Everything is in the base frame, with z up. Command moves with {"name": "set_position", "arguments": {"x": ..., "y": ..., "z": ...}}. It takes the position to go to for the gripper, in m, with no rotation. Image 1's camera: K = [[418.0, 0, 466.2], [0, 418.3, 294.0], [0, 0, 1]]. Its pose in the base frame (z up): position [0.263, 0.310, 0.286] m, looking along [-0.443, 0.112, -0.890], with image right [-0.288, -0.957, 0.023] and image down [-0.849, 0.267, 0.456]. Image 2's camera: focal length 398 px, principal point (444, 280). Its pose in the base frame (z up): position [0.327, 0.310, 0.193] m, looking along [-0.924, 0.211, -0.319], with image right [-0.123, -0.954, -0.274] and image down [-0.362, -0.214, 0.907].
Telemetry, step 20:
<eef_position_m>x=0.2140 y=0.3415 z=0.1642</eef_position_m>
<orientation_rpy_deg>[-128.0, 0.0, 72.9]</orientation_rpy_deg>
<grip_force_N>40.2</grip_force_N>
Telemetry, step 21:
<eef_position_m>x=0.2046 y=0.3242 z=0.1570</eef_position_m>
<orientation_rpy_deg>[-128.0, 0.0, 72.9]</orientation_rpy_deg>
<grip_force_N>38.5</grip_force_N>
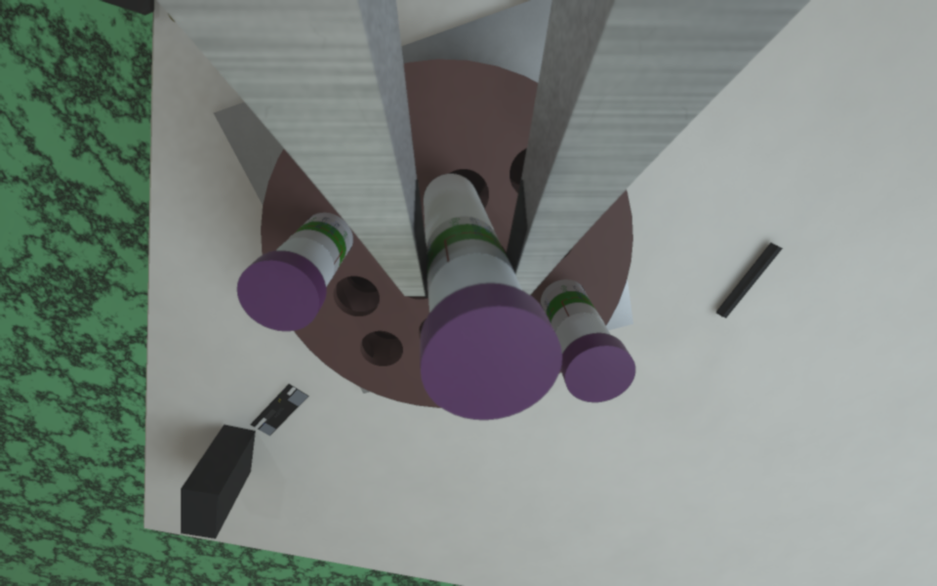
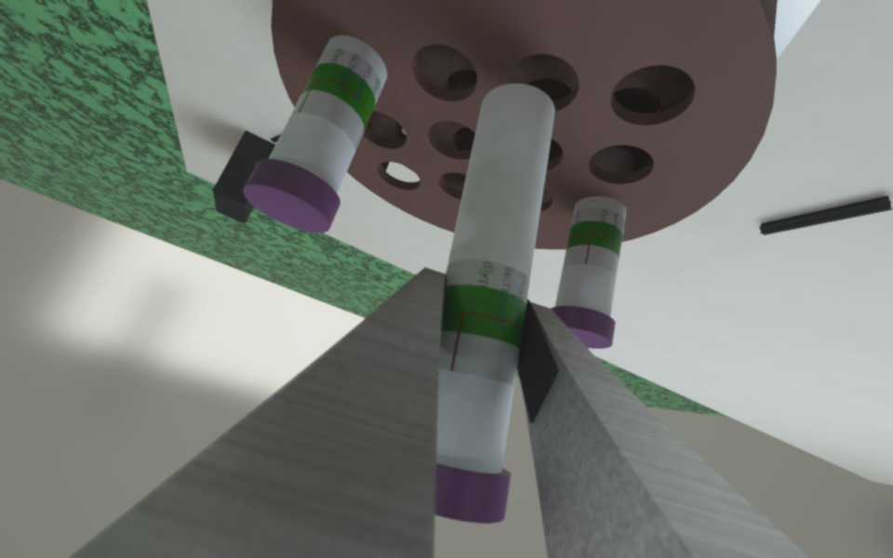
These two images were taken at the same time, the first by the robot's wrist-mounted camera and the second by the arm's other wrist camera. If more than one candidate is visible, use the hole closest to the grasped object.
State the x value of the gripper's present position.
0.2046

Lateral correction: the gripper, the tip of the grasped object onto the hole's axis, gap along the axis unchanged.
{"name": "set_position", "arguments": {"x": 0.2015, "y": 0.3182, "z": 0.1570}}

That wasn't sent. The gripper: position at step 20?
x=0.2140 y=0.3415 z=0.1642
